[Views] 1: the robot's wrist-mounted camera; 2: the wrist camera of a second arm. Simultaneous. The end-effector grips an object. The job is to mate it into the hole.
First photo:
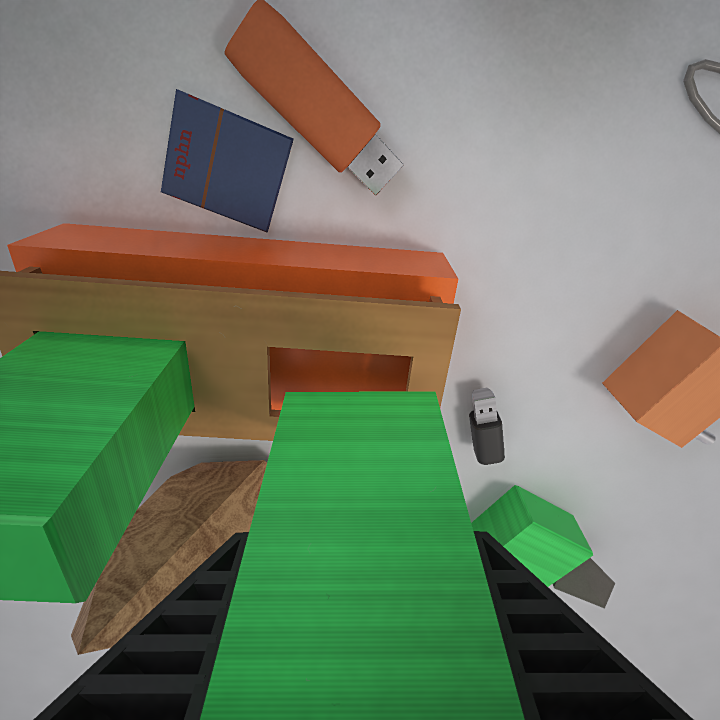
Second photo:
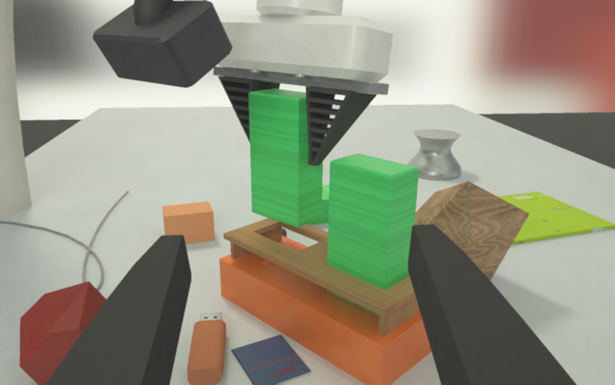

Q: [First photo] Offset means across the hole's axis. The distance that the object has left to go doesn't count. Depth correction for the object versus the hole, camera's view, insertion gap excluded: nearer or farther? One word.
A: nearer

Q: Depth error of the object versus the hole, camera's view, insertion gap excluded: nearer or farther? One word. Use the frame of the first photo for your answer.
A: farther

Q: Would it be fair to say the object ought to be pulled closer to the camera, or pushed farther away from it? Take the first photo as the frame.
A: pulled

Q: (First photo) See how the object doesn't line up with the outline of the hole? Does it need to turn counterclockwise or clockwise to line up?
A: clockwise

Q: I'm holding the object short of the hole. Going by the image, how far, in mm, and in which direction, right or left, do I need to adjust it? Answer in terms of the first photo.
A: 6.5 mm, left

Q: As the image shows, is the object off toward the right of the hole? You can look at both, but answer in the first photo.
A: Yes
